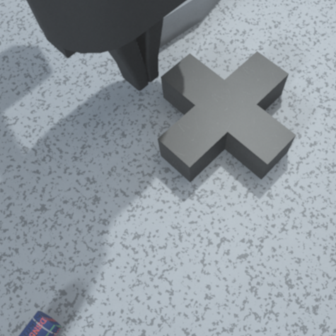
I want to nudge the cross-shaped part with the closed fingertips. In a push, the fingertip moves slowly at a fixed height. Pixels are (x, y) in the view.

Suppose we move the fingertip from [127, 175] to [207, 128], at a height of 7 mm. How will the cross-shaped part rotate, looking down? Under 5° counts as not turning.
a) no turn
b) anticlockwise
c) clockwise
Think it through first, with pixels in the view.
In the view, it goes mostly right.
The center of mass is at [224, 114].
The push's line passes through the center of mass.
Pushing right, through the center of mass, slides it with almost no turn.
Answer: a
